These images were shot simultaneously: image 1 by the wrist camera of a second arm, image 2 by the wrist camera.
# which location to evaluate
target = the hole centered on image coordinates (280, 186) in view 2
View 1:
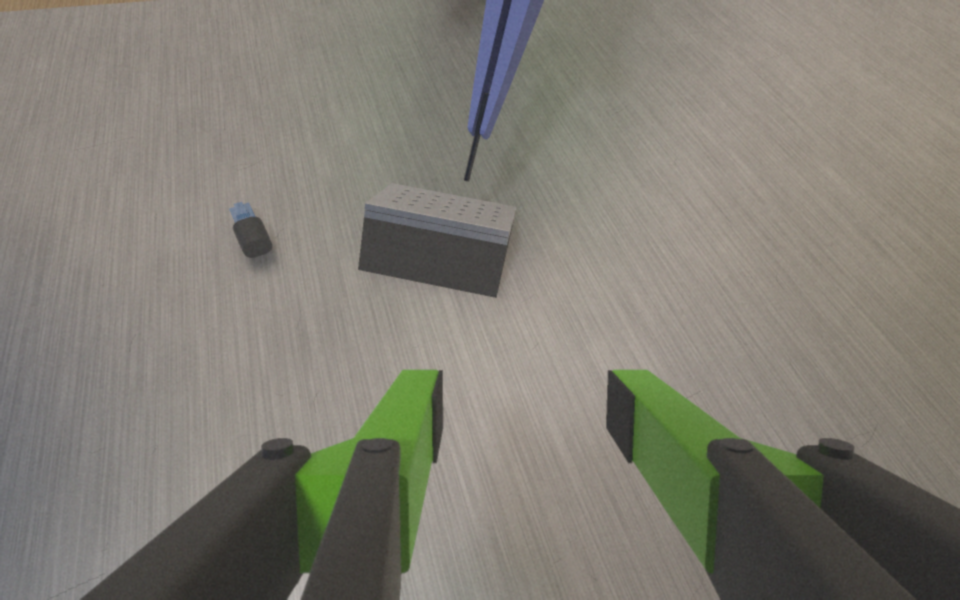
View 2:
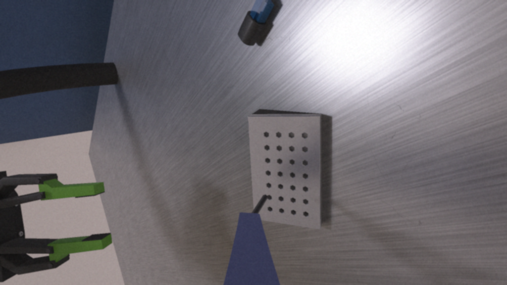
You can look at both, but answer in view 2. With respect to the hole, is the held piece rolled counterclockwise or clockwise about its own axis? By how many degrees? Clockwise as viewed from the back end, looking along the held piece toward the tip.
Can't tell exactly from this view: probably between 39 deg clockwise and 9 deg counterclockwise. I'd look again from closer, or from another side.
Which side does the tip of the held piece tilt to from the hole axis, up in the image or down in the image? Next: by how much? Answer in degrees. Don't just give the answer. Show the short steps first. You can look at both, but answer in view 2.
Tip at (265, 196)
10 mm back along its center line: (260, 204)
If it were straight, that would be at (260, 203)
The difference has a component of 1.4 px down in the image
At about 1.44 px/mm, that's 1.4 / 1.44 = 1.0 mm
Its back end leans asin(1.0 / 10) = 6° that way, so its tip points up in the image
=> Up, 6 deg
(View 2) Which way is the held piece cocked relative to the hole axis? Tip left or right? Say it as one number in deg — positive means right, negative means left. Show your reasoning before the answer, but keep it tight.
Tip at (265, 196)
10 mm back along its center line: (260, 204)
If it were straight, that would be at (260, 203)
The difference has a component of 0.1 px right
At about 1.52 px/mm, that's 0.1 / 1.52 = 0.1 mm
Its back end leans asin(0.1 / 10) = 1° that way, so its tip points left
=> -1
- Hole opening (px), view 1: (463, 209)
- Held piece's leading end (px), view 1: (466, 180)
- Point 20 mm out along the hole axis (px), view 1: (467, 175)
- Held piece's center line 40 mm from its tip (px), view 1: (484, 106)
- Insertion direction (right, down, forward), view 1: [-0.15, 0.89, 0.44]
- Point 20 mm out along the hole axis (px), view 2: (271, 198)
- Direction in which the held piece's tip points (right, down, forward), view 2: [0.38, -0.33, 0.87]
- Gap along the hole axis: 18.1 mm
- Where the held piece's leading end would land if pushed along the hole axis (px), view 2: (273, 186)
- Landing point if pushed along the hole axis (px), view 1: (461, 212)
